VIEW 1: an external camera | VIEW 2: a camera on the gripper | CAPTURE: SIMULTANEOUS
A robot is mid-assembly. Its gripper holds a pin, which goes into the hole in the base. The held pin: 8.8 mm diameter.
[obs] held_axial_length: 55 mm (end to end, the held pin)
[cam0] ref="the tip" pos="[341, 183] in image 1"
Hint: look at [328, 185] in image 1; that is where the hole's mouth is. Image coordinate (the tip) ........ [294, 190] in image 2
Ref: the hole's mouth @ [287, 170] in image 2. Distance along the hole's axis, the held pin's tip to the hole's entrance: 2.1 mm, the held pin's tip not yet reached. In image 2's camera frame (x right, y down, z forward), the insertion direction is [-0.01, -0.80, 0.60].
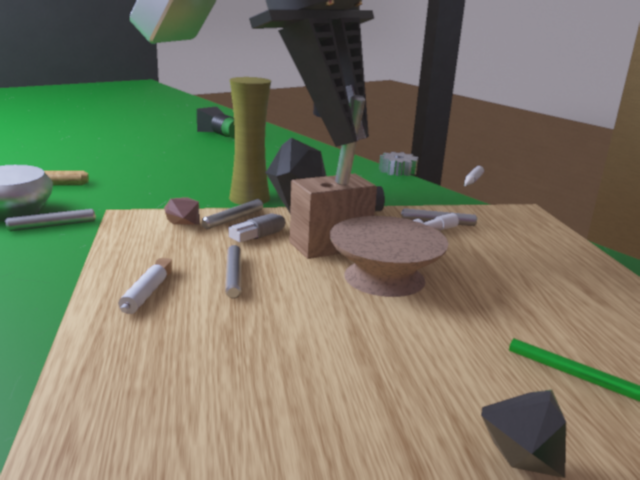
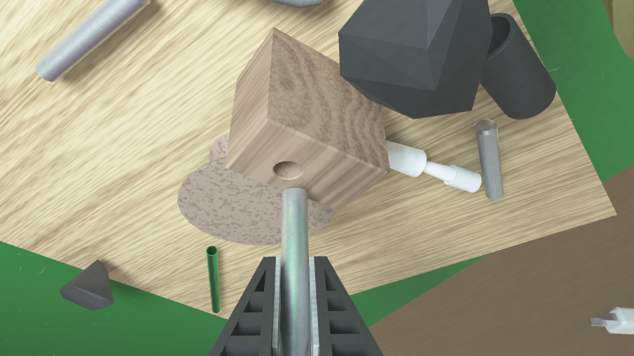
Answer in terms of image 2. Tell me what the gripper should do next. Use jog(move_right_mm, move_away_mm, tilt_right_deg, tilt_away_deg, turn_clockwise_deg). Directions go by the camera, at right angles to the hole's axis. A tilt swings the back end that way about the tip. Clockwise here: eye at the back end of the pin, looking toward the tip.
jog(-2.5, -8.3, -1, -7, 0)
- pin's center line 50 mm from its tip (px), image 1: [356, 105]
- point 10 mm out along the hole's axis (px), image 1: [329, 169]
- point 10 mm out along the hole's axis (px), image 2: [287, 195]
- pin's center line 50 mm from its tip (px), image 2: [295, 345]
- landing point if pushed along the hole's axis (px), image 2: [294, 185]
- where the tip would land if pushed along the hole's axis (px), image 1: [341, 186]
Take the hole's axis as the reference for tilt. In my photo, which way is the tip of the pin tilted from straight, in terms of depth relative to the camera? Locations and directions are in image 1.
Away from the camera
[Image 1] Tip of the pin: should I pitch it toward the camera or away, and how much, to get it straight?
Toward, 2°
